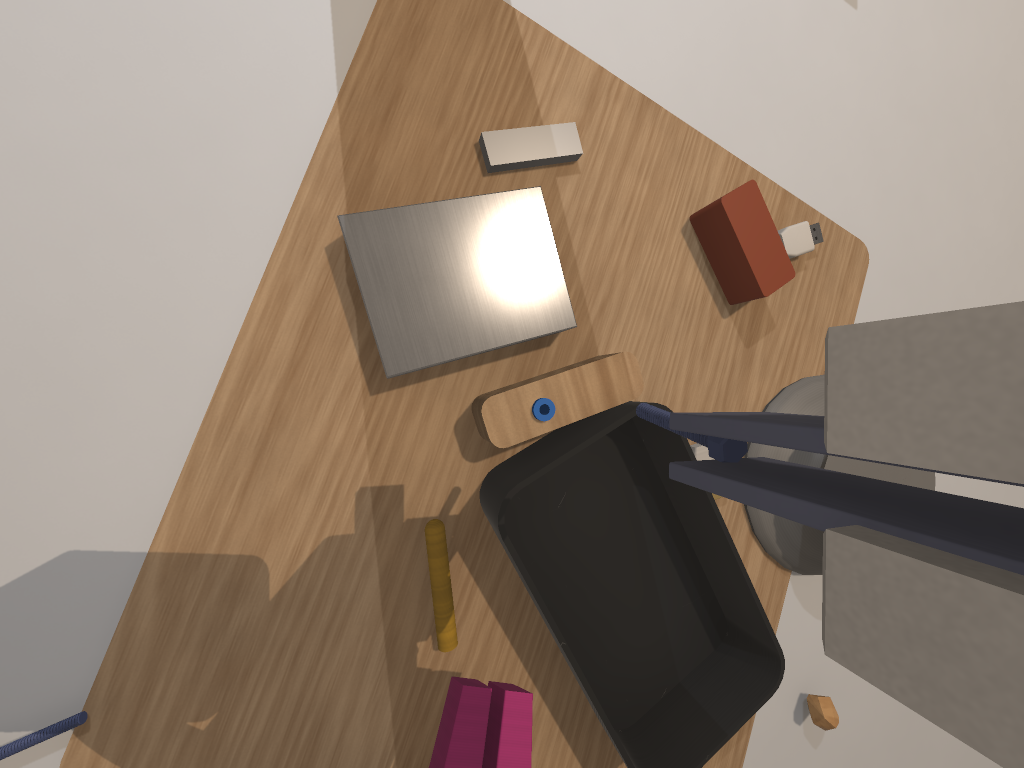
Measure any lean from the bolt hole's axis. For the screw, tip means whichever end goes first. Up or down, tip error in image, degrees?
Up 10°
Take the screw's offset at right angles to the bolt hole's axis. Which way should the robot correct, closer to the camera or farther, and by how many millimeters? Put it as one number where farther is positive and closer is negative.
+0.7 mm
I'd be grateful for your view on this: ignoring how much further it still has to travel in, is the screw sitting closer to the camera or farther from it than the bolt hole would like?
closer
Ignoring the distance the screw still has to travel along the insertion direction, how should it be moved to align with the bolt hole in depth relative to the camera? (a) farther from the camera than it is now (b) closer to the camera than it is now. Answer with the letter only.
a
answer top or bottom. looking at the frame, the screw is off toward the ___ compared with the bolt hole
top
